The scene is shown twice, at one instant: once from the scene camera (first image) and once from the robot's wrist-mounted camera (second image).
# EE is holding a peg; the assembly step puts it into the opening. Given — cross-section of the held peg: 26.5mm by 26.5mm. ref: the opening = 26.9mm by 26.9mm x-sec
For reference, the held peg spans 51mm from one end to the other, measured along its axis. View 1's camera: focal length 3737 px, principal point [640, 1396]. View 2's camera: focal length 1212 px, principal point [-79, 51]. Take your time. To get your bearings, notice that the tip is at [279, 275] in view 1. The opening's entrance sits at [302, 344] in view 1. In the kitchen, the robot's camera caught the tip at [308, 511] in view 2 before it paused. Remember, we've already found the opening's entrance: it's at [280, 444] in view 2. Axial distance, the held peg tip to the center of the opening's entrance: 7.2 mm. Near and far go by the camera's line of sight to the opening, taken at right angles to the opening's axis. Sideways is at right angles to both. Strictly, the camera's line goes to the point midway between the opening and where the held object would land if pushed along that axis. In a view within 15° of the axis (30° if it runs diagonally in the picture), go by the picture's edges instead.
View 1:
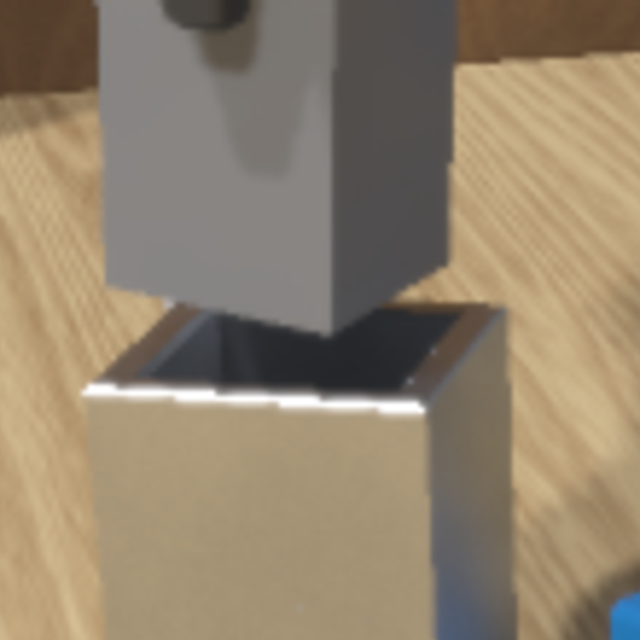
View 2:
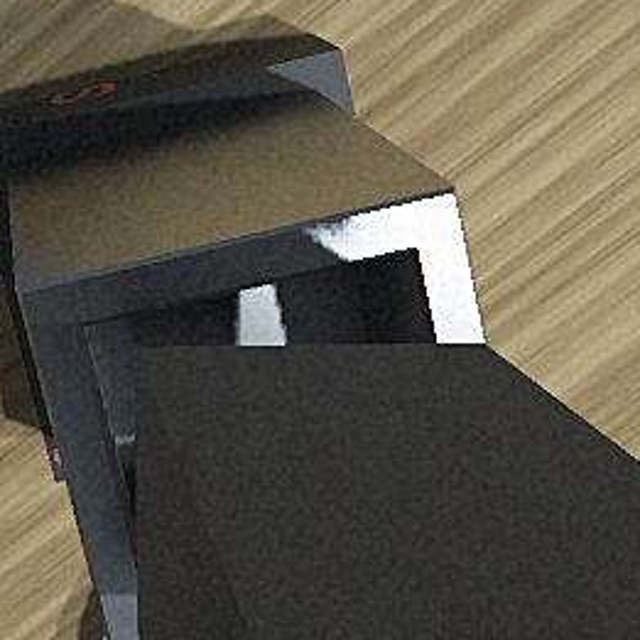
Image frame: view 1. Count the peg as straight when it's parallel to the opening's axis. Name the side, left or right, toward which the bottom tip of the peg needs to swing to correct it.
right
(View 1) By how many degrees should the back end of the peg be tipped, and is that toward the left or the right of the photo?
4°, toward the left.
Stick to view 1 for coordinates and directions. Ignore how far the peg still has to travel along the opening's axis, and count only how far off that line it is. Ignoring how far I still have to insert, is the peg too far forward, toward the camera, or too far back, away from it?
It's too far back.
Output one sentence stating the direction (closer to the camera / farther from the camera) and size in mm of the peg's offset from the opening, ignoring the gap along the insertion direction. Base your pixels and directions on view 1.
The peg is 0.6 mm farther from the camera.
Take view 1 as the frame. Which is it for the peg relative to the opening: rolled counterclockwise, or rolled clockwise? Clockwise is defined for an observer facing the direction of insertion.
clockwise
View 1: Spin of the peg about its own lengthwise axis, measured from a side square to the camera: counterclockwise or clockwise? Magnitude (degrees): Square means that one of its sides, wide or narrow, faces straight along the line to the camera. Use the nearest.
clockwise, 29 deg
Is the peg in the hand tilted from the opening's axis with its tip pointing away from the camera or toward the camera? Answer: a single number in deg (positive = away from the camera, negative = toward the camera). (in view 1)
+3
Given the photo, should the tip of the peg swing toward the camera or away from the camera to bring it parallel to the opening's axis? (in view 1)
toward
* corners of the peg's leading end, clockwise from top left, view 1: [104, 286], [232, 219], [449, 265], [330, 335]
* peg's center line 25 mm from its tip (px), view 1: [280, 30]
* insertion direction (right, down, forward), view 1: [0.01, 0.84, 0.54]
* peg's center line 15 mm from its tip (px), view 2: [370, 616]
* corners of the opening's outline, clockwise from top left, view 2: [84, 330], [410, 256], [473, 556], [158, 621]
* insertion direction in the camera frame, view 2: [0.05, -0.15, 0.99]
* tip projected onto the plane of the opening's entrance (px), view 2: [285, 466]
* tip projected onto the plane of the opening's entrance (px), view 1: [283, 343]
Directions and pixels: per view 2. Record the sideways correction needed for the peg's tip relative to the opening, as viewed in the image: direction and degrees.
Right, 2°
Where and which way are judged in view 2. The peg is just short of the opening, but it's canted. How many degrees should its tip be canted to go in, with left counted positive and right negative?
-2°
